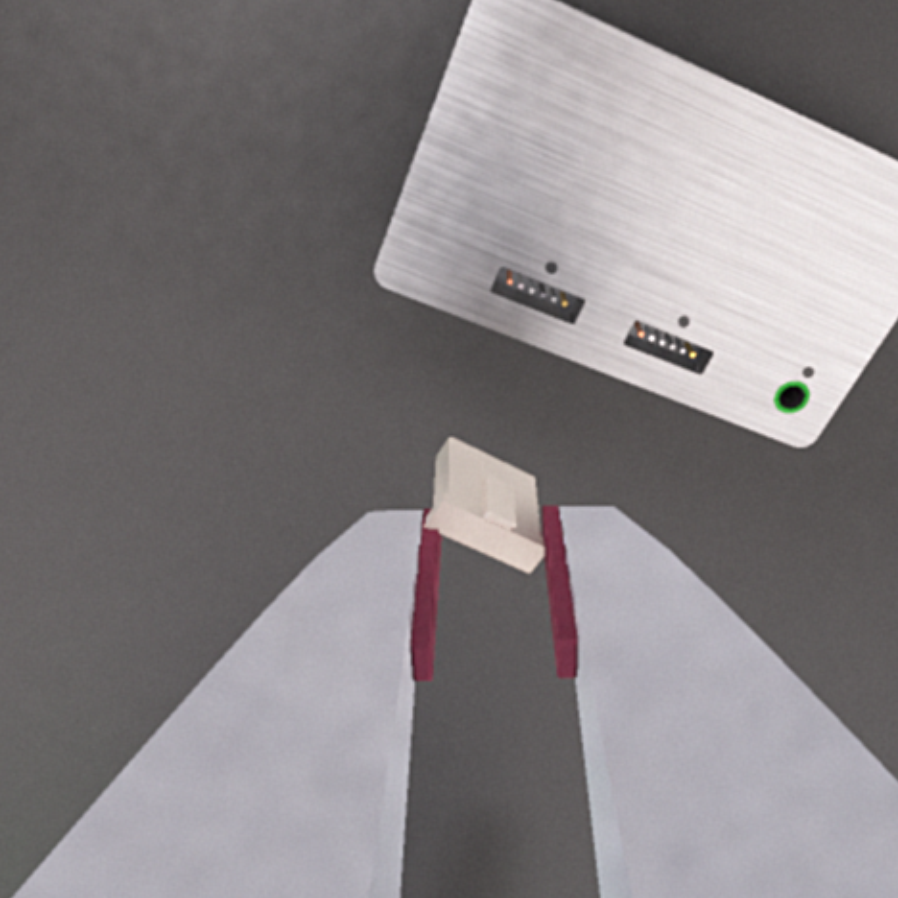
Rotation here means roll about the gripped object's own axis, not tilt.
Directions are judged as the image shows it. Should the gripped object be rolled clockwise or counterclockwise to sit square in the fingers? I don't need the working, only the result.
Counterclockwise
